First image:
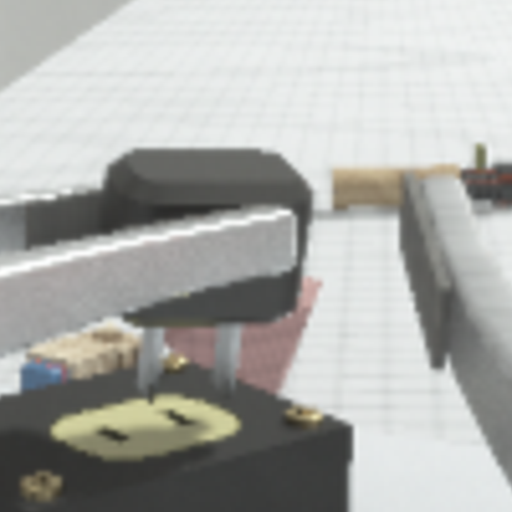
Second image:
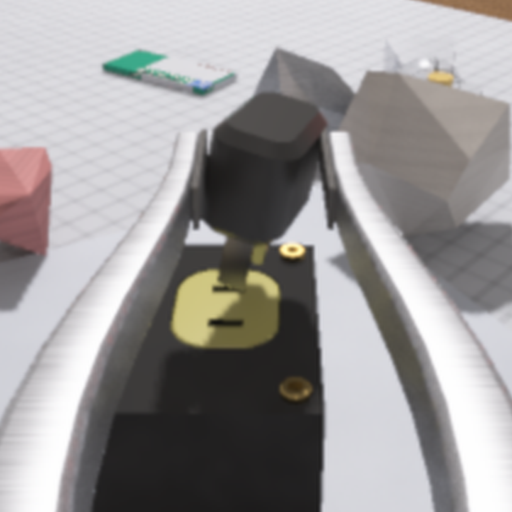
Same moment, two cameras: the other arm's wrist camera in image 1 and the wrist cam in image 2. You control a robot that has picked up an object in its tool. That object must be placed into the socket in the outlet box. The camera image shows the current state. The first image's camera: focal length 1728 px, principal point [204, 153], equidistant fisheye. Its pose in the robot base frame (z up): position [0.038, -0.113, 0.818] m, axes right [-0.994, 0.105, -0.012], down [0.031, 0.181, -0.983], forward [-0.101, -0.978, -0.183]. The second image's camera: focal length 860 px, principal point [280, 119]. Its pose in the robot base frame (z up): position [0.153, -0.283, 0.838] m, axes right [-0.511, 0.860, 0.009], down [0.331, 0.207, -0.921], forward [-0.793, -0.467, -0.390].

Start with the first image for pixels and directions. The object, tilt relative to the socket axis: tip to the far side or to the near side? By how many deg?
9 degrees to the far side
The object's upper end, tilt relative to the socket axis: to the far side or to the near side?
near side
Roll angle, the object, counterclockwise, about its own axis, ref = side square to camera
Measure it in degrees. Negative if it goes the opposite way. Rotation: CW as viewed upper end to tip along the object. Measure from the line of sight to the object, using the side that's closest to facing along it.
21
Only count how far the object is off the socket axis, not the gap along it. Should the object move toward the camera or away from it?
toward
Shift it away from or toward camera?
Toward
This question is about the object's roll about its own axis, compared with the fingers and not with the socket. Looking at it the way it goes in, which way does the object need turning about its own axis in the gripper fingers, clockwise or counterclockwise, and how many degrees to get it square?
19° counterclockwise
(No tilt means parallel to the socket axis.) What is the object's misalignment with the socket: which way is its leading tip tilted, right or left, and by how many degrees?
Left, 7 degrees
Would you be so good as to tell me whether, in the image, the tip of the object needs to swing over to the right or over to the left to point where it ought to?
It needs to swing 7° over to the right.
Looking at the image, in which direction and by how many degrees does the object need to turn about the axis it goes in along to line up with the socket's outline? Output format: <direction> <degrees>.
counterclockwise 18
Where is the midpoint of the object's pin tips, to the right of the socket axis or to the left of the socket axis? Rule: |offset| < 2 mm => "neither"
right
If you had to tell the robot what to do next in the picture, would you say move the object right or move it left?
I'd say move it left.
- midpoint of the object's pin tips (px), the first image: [184, 394]
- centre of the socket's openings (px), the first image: [145, 425]
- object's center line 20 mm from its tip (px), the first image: [198, 280]
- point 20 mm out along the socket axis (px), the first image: [142, 305]
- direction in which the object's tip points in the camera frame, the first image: [-0.11, 0.94, 0.33]
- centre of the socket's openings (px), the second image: [227, 305]
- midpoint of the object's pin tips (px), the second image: [240, 272]
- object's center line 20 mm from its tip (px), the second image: [257, 194]
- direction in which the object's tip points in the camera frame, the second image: [-0.20, 0.91, 0.37]
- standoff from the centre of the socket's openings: 4.9 mm
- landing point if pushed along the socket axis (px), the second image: [240, 290]
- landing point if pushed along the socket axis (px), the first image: [184, 422]
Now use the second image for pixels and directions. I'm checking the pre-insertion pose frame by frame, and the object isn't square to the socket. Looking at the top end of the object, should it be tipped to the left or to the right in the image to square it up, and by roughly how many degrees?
To the left, about 11°
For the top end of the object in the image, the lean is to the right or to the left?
right
